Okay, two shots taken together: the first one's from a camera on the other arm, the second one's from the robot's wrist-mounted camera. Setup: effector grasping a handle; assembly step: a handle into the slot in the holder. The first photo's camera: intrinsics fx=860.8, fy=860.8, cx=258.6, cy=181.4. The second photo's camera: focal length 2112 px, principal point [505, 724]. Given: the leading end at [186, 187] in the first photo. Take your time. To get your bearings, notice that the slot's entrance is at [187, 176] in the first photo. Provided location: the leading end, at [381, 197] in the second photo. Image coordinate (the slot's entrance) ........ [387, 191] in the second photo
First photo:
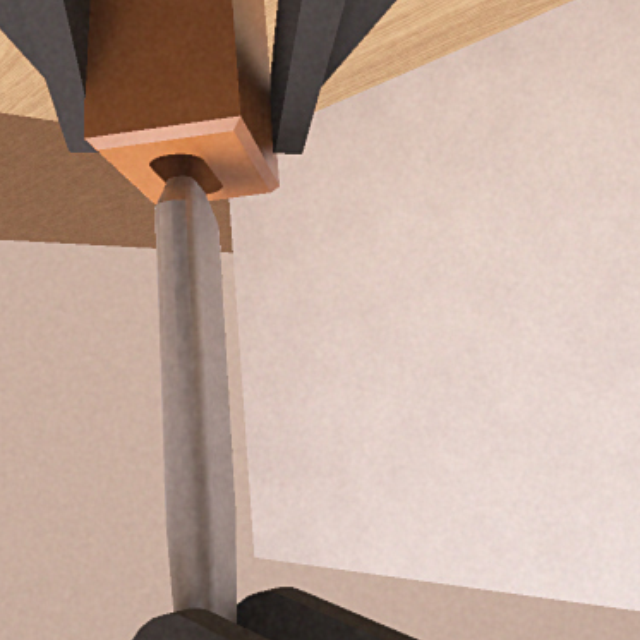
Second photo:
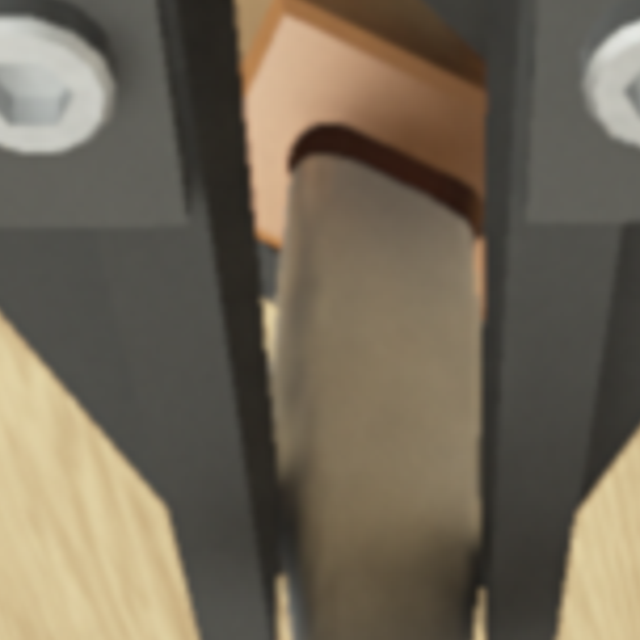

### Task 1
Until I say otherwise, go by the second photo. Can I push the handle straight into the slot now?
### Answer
Yes. It's lined up and straight, so push it straight in.

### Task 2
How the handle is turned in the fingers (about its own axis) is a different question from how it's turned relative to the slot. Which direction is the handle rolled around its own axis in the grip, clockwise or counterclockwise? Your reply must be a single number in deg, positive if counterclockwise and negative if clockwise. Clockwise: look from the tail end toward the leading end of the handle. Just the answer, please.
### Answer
-27.1
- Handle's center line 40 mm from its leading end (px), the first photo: [202, 522]
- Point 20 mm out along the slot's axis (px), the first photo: [194, 331]
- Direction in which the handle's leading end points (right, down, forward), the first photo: [-0.07, -0.94, 0.33]
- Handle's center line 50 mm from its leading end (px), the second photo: [381, 533]
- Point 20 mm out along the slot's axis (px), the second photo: [388, 302]
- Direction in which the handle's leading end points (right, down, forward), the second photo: [-0.05, -0.59, 0.80]
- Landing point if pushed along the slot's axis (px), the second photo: [381, 189]
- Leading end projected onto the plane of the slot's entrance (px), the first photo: [186, 174]
